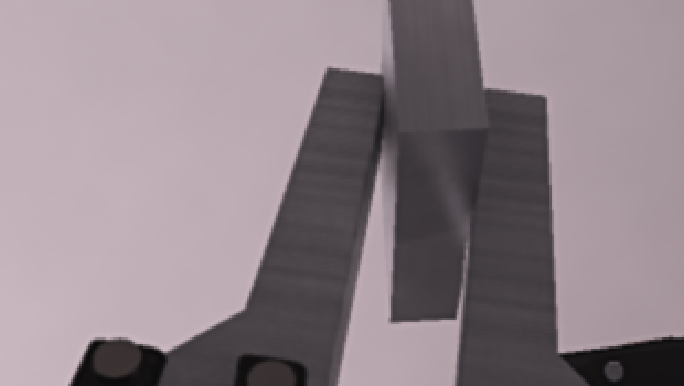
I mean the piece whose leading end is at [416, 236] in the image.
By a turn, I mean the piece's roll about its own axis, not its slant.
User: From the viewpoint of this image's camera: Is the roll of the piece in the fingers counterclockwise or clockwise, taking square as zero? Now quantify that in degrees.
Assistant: counterclockwise, 12°
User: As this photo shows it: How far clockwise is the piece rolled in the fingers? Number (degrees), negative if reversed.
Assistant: -12
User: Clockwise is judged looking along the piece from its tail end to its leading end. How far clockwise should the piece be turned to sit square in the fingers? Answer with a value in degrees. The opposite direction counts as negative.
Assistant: 12
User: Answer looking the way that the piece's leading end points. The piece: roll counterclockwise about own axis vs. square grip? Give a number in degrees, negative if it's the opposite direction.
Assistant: 12
